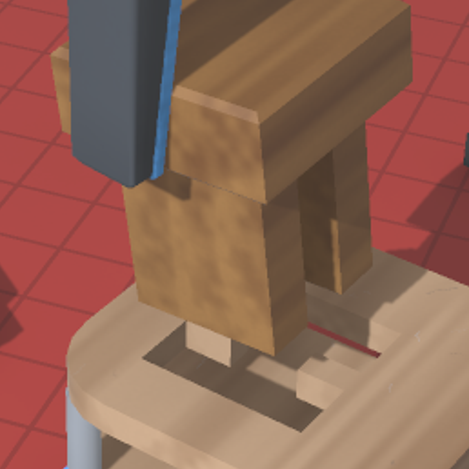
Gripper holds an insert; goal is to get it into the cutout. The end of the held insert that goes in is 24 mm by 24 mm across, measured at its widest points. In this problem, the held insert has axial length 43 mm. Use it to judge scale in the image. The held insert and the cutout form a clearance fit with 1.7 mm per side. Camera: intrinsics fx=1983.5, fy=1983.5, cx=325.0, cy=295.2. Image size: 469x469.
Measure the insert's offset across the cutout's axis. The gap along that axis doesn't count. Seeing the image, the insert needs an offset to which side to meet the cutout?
The right

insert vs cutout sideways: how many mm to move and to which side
3 mm, right

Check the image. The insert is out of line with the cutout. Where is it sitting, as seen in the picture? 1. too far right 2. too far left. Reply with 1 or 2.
2

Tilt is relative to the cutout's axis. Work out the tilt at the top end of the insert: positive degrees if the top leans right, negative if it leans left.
-7°

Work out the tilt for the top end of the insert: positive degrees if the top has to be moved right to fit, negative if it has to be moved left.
+7°

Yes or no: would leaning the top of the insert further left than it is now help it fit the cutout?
no

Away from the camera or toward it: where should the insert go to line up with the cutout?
Toward it

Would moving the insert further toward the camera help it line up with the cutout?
Yes

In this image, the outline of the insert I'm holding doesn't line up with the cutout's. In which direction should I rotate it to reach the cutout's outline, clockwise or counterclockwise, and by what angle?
Counterclockwise, 3°.

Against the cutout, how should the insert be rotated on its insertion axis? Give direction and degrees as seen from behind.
Anticlockwise 3°
